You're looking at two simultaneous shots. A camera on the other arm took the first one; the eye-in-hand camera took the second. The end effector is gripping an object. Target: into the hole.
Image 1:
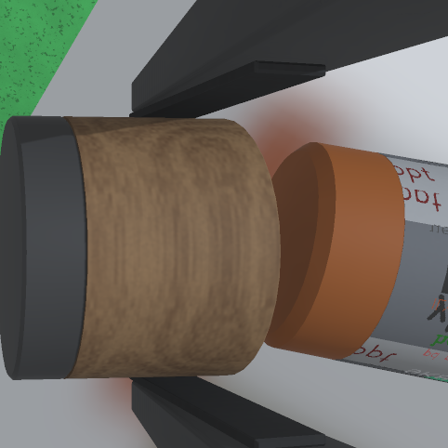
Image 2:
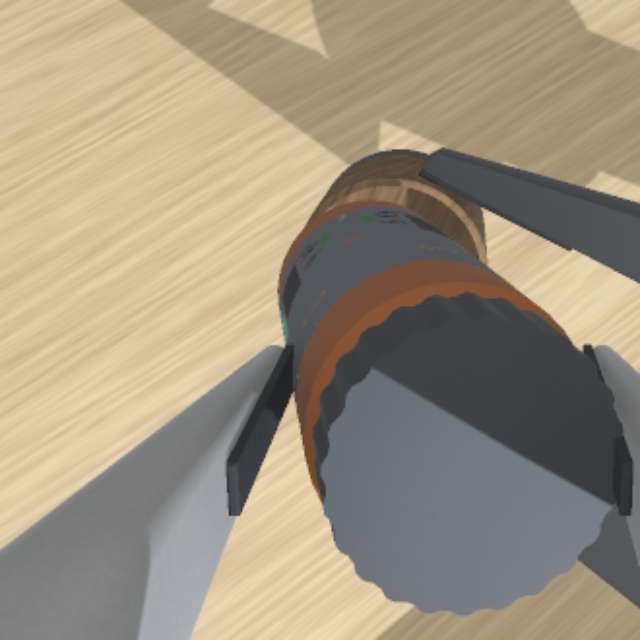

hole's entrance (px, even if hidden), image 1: (217, 246)
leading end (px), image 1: (278, 242)
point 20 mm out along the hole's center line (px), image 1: (318, 246)
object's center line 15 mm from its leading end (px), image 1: (356, 257)
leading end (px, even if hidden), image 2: (368, 287)
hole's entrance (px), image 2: (390, 273)
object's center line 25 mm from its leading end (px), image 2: (384, 314)
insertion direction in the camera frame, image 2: [0.00, -0.22, 0.98]
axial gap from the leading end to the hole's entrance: 14.1 mm
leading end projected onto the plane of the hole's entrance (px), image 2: (374, 268)
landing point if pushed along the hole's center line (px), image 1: (208, 242)

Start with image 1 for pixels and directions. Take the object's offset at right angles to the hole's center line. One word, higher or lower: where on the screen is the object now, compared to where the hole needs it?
higher

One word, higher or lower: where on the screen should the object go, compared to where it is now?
lower

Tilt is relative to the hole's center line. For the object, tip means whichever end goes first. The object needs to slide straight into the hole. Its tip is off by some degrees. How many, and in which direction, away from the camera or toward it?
10 degrees, away from the camera.

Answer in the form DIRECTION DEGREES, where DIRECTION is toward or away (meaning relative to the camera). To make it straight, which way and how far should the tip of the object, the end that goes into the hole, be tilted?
toward 10

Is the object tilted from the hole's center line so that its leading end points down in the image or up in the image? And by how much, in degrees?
11 deg up

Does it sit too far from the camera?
Yes.

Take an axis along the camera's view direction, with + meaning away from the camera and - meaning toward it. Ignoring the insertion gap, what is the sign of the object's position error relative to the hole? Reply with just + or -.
+

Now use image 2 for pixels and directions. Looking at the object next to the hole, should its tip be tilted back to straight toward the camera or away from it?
Its tip should be tilted back toward the camera.

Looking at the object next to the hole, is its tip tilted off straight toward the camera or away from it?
Its tip is tilted off away from the camera.

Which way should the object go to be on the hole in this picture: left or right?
right

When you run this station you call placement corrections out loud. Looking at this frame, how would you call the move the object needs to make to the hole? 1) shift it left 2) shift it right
2
